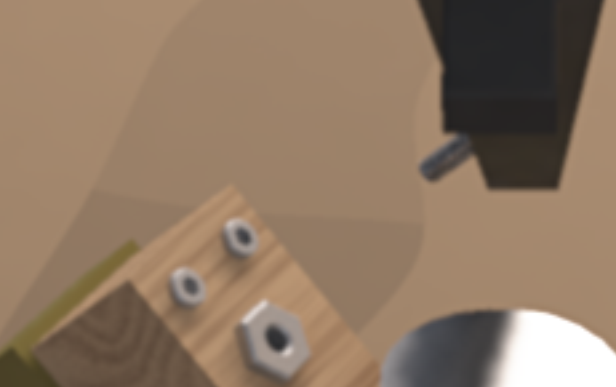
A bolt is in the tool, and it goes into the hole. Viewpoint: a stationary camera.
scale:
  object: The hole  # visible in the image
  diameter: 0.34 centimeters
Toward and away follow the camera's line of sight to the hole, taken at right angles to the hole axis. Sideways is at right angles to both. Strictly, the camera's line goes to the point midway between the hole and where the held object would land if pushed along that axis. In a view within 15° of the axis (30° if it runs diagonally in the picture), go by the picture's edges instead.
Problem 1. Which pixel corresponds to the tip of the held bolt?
[429, 171]
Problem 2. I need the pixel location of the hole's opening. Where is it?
[278, 338]
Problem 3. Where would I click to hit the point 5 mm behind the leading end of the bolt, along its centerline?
[457, 151]
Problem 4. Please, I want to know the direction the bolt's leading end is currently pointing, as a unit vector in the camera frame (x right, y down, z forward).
[-0.58, 0.40, 0.71]
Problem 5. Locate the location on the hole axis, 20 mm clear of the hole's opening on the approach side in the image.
[380, 272]
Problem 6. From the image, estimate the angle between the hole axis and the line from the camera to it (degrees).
43.8°
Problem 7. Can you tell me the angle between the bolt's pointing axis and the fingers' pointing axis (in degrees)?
39.2°
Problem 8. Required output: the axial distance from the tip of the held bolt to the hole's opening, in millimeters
40.1 mm
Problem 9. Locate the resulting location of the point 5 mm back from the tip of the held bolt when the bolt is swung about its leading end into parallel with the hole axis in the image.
[457, 152]
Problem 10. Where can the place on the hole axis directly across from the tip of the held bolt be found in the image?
[490, 199]
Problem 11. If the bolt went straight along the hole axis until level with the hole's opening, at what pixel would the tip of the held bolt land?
[219, 314]
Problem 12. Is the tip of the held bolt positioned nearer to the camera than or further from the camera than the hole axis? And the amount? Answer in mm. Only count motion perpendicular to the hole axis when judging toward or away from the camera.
nearer, 5.7 mm
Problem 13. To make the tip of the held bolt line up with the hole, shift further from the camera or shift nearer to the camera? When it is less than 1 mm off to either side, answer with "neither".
further
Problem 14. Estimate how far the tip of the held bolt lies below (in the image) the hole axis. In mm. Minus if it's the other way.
-6.3
